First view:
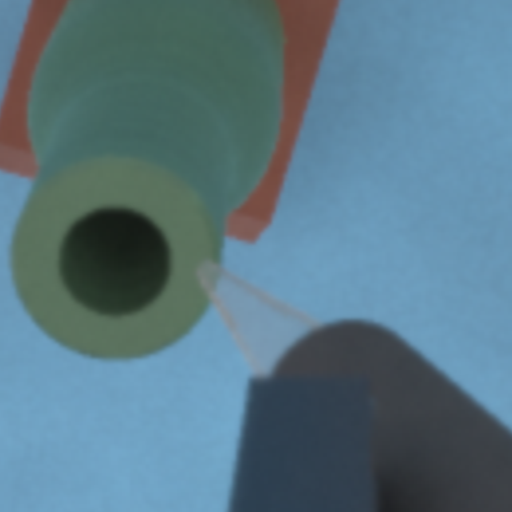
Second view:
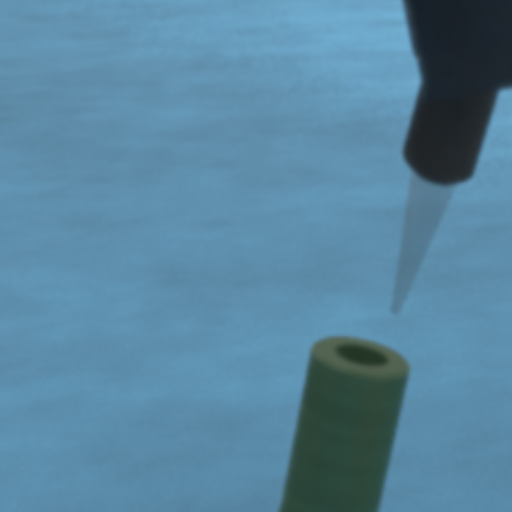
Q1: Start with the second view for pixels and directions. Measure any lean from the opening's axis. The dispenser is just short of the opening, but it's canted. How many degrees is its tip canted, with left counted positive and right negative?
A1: +3°
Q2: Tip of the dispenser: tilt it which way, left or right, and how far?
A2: 3° to the right
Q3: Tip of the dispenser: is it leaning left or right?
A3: Left.
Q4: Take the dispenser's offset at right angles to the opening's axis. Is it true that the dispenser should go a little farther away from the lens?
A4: Yes
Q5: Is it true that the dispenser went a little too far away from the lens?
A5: No
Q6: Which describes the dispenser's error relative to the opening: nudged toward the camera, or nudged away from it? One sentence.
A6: It's nudged toward the camera.
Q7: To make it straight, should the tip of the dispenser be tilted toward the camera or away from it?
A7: The tip should be tilted 19° toward the camera.
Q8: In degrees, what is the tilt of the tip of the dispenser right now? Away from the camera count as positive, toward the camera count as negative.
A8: +19°
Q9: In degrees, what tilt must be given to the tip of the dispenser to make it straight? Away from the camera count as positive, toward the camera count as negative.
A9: -19°
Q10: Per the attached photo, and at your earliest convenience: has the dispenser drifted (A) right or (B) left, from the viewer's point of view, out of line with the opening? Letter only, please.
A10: A
